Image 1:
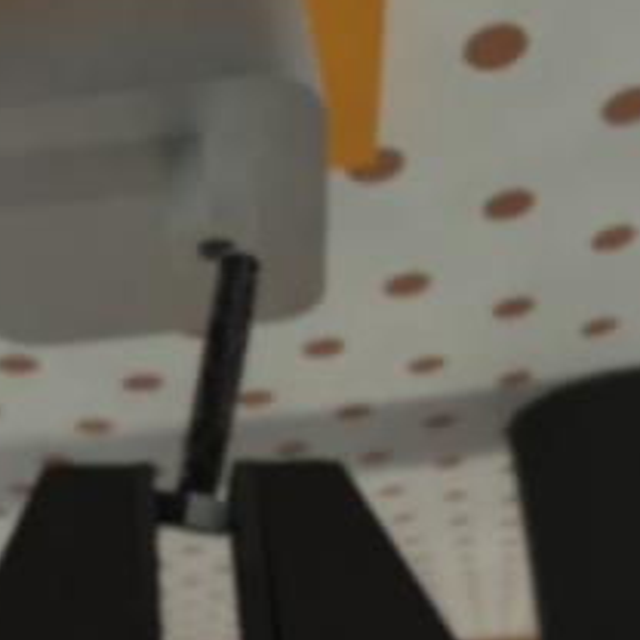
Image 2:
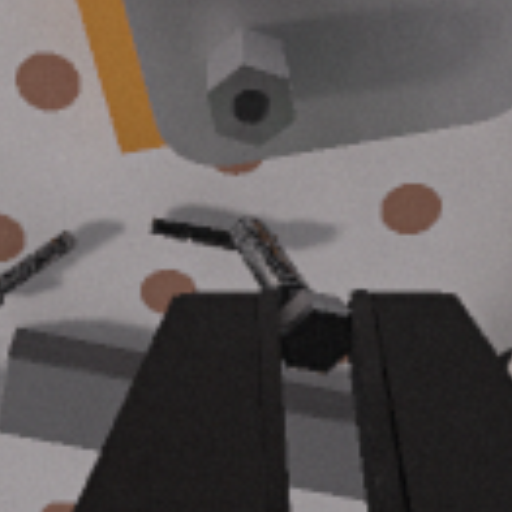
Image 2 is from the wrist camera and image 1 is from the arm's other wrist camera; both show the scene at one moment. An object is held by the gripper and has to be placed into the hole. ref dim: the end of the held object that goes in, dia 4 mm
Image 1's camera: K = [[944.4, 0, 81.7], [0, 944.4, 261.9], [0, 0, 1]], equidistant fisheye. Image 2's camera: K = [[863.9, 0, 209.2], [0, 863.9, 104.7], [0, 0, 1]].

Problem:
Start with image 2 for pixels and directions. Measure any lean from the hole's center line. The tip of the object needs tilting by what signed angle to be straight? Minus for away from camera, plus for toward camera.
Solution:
+11.3°
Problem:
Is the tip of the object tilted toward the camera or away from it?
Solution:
away
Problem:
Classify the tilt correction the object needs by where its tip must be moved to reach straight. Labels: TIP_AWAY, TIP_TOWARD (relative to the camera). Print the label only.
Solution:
TIP_TOWARD
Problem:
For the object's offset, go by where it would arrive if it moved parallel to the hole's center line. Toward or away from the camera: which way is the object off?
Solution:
Away from the camera
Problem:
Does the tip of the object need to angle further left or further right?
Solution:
Further right
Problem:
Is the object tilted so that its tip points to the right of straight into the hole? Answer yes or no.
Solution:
no
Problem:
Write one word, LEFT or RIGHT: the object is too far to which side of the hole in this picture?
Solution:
LEFT
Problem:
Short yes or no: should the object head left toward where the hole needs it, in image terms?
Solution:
No
